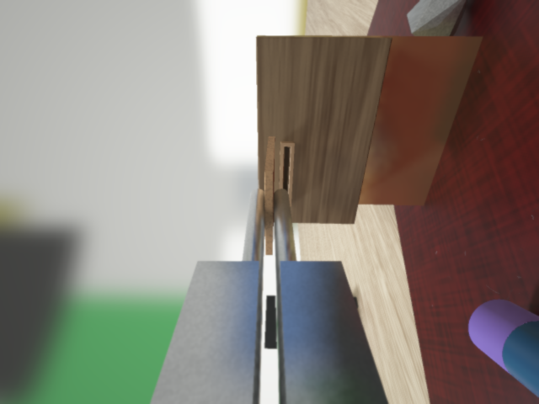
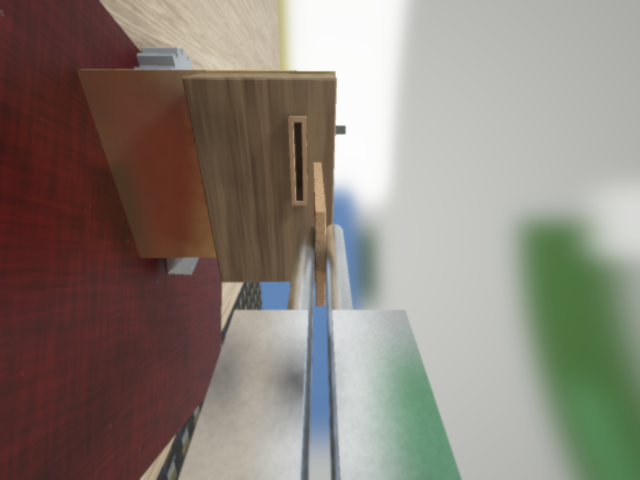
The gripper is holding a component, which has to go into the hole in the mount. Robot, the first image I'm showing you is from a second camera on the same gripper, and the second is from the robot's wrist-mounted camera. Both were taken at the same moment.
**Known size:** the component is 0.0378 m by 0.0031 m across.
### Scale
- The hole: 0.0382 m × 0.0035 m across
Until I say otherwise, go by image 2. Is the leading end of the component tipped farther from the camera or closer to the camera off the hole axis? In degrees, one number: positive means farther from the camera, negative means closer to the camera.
-1
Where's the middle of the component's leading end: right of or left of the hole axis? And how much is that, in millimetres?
9 mm right
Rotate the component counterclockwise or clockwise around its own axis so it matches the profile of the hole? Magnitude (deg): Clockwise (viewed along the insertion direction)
0°
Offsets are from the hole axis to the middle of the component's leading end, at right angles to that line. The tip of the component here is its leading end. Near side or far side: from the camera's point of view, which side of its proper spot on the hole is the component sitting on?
Far side
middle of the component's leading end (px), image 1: [271, 171]
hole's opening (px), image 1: [286, 176]
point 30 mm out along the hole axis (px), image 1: [287, 201]
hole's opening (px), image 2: [298, 164]
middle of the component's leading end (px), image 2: [317, 203]
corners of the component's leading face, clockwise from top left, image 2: [313, 162], [321, 162], [321, 239], [314, 239]
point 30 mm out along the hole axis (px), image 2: [296, 187]
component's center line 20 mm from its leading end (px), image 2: [318, 225]
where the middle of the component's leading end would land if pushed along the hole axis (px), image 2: [316, 187]
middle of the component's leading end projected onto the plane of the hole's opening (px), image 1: [272, 158]
